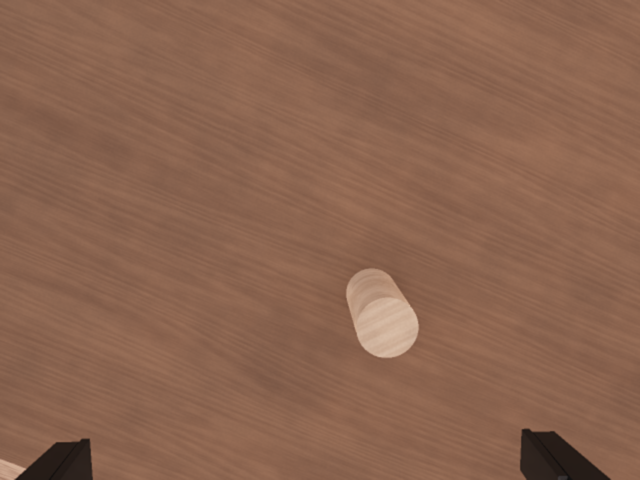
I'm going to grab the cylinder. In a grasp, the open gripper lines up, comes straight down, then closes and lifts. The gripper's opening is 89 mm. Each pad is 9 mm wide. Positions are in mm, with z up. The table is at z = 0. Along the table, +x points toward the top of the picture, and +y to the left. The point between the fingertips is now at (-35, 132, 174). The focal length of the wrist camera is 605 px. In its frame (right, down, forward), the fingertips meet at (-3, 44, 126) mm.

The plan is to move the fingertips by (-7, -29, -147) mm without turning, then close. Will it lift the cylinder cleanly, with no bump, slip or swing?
Yes

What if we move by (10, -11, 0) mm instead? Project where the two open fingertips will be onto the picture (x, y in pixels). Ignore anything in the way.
(142, 411) and (574, 402)

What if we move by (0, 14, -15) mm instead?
(54, 426) and (439, 418)

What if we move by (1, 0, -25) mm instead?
(126, 402) and (485, 395)

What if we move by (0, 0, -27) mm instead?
(130, 402) and (481, 395)

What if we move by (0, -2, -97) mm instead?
(188, 323) and (431, 318)
